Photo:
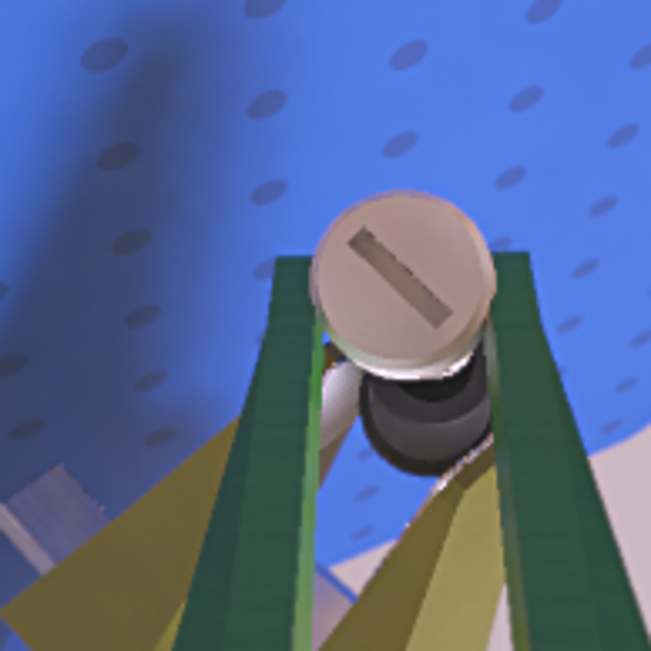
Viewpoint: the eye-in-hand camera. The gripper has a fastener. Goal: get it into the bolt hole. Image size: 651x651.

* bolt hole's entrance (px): (432, 361)
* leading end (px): (436, 339)
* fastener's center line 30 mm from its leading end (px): (403, 283)
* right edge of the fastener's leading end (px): (474, 338)
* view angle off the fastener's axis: 10 deg
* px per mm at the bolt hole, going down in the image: 8.9
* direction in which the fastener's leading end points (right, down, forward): [0.14, 0.25, 0.96]
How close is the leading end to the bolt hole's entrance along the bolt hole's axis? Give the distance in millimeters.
Hard to tell from nearly end-on: probably 3 to 22 mm. A look from the side would help.
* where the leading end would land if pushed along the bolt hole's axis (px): (434, 372)
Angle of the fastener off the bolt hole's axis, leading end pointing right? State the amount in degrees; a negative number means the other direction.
6
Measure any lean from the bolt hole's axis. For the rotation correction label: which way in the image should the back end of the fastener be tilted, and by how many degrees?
Right, 6°
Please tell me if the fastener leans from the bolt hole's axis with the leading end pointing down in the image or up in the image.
up
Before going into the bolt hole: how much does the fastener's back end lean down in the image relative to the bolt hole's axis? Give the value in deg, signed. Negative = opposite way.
5
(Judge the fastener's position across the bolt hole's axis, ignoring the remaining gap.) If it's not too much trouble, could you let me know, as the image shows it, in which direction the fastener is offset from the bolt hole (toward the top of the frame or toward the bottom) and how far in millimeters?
Toward the bottom of the frame, 1.3 mm
